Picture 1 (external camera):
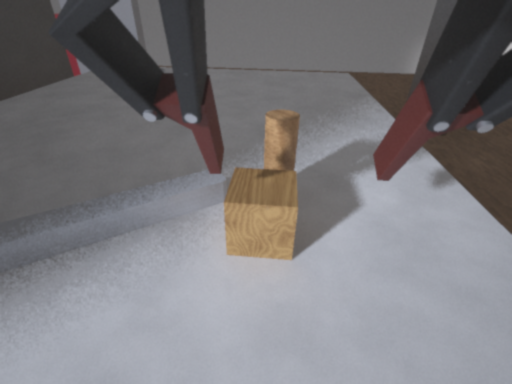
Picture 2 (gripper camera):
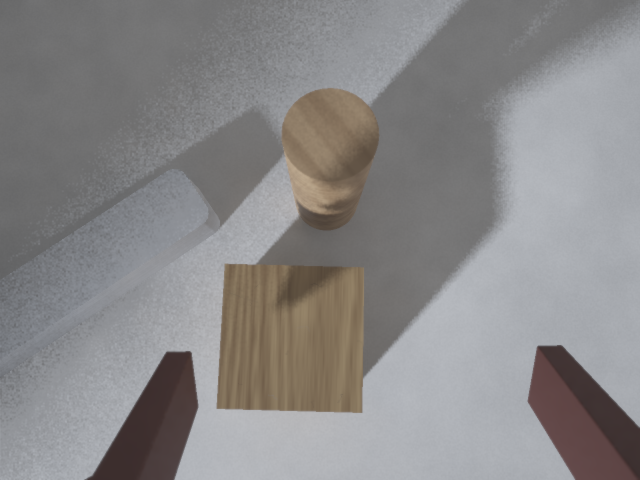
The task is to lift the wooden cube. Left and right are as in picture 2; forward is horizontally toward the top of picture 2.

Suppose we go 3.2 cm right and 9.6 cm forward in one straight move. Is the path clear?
No.
